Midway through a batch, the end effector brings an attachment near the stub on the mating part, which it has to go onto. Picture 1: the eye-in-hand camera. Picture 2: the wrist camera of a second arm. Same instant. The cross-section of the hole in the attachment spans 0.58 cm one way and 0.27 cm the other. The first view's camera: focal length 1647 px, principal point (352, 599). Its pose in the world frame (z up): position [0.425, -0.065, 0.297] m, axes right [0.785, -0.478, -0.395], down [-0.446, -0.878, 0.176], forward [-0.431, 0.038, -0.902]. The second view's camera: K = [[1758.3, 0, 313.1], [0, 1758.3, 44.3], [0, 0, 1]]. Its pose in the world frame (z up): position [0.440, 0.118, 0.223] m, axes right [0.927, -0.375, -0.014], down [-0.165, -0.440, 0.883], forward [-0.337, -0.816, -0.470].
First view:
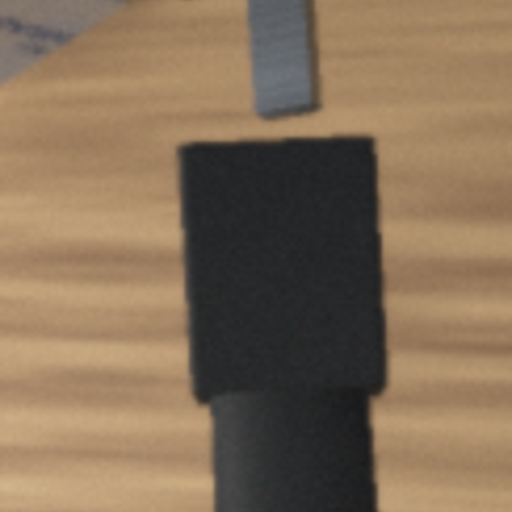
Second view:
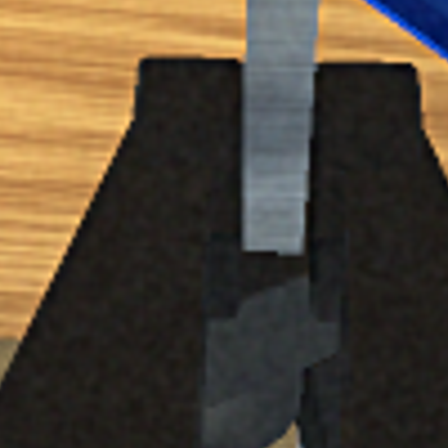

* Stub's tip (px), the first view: (288, 115)
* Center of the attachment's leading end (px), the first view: (276, 157)
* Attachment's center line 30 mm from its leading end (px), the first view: (295, 493)
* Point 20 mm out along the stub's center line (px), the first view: (304, 346)
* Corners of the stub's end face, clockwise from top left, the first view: (261, 118), (308, 109), (315, 112), (269, 121)
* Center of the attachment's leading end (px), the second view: (243, 227)
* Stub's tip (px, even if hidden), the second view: (272, 243)
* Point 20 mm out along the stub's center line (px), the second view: (269, 337)
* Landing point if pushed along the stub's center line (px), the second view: (243, 214)
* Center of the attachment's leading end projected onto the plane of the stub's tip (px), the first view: (274, 127)

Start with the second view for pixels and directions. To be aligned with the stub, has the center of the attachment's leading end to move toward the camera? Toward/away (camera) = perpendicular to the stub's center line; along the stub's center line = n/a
Yes

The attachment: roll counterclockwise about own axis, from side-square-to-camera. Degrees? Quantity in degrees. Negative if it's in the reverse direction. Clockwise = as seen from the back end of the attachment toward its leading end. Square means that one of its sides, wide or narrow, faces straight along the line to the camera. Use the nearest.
-26

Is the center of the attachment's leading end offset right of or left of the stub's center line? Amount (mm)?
Left, 3 mm

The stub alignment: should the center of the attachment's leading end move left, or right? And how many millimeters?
Right, 3 mm

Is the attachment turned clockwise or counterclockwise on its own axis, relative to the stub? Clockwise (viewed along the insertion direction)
Clockwise

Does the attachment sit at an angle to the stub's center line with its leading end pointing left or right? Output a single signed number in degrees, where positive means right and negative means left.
1
